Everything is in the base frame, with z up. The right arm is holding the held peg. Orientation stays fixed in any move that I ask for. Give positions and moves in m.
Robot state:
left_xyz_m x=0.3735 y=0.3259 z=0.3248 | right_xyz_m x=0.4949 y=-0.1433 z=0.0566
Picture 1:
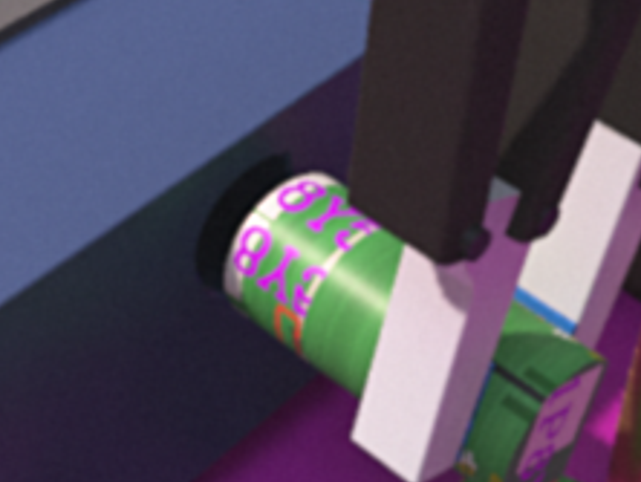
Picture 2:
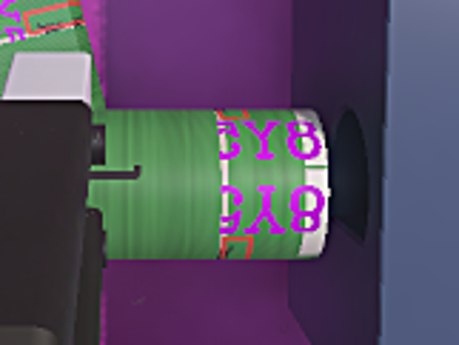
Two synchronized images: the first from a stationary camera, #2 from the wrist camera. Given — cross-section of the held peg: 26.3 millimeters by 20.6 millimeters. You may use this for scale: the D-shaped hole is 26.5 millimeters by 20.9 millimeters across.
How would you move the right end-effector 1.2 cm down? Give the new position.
x=0.4949 y=-0.1433 z=0.0446
